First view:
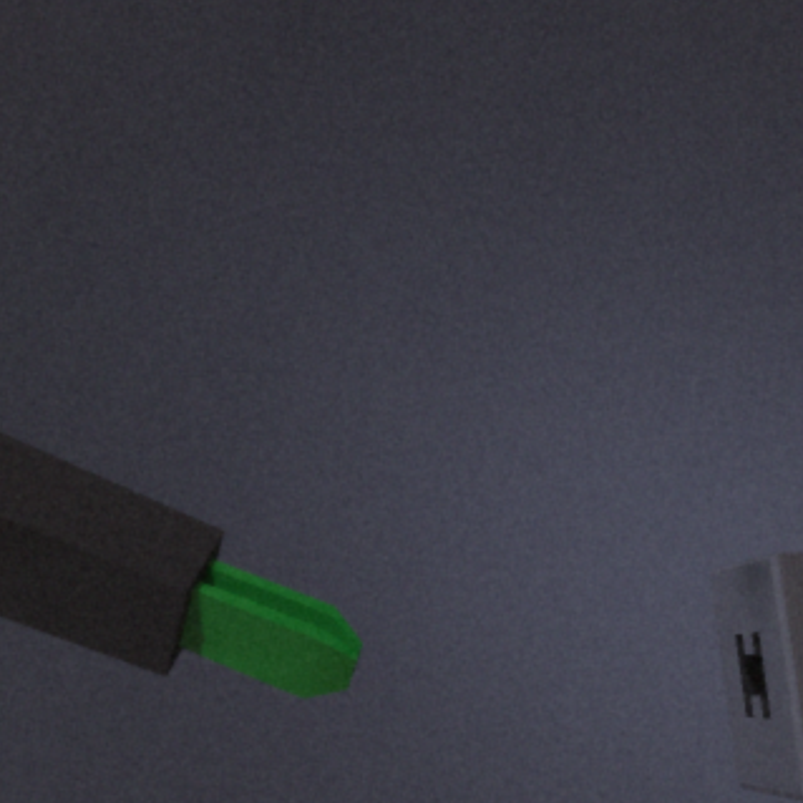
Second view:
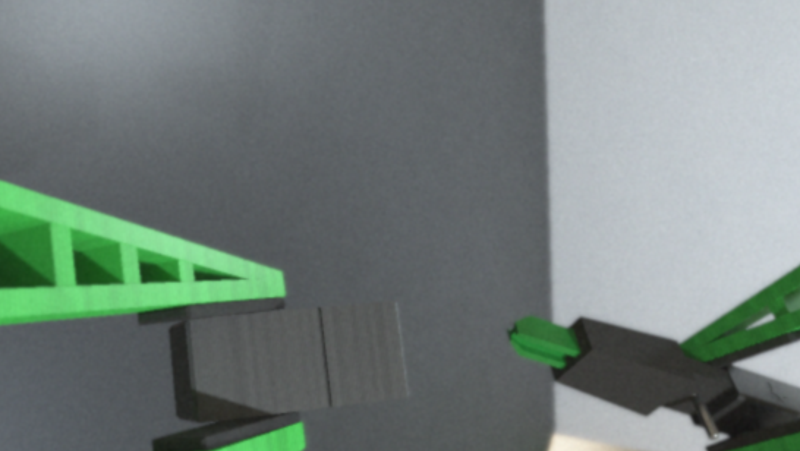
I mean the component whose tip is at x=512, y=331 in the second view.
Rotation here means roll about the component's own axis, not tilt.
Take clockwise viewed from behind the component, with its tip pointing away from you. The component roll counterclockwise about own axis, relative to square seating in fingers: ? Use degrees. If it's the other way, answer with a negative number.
-17
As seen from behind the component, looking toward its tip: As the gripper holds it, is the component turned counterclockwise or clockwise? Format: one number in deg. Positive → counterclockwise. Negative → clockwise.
-17
